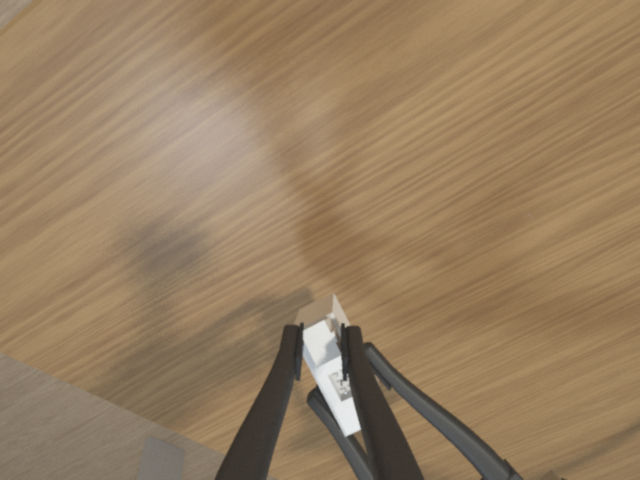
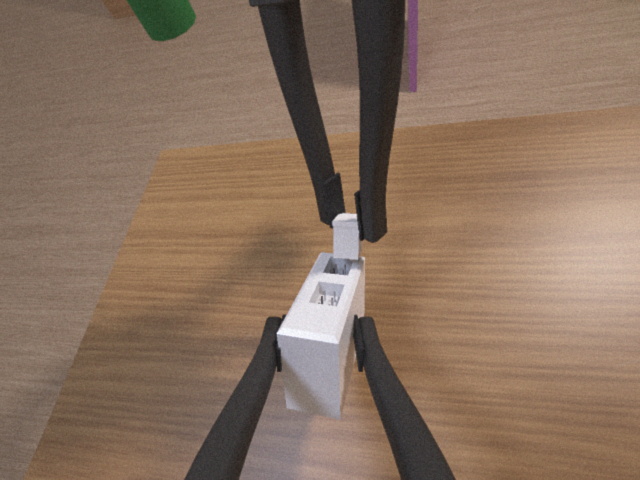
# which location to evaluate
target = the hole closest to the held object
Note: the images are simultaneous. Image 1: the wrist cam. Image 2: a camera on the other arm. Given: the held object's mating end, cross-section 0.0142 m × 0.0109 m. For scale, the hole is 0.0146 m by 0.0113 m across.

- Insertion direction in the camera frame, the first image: [0.05, -0.09, 0.99]
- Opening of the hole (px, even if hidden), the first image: (324, 344)

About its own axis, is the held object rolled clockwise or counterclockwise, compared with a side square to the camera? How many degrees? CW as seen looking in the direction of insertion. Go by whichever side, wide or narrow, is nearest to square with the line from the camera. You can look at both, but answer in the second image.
Clockwise, 9°

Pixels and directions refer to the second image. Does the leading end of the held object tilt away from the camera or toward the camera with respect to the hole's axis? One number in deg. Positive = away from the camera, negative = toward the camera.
-11

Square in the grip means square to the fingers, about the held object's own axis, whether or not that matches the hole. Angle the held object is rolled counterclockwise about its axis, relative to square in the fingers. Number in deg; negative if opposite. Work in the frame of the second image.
29

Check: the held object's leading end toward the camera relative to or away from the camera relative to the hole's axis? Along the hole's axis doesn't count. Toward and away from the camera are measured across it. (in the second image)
Away

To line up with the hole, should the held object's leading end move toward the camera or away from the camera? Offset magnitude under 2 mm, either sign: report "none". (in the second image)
Toward
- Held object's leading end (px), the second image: (348, 253)
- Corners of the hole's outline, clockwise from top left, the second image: (330, 256), (354, 258), (348, 275), (322, 272)
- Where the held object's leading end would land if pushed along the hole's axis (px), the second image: (348, 261)
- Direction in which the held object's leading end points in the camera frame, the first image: [0.15, 0.08, 0.98]

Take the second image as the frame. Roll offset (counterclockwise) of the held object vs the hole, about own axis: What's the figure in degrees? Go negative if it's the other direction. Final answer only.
2
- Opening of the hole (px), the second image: (338, 265)
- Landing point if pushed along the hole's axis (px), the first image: (326, 333)
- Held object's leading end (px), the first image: (326, 335)
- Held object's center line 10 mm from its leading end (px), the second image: (348, 232)
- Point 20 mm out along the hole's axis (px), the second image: (338, 225)

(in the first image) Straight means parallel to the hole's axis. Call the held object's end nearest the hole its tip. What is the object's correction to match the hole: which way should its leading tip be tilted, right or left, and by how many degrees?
Left, 7 degrees

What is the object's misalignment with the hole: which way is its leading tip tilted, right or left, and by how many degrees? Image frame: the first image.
Right, 7 degrees
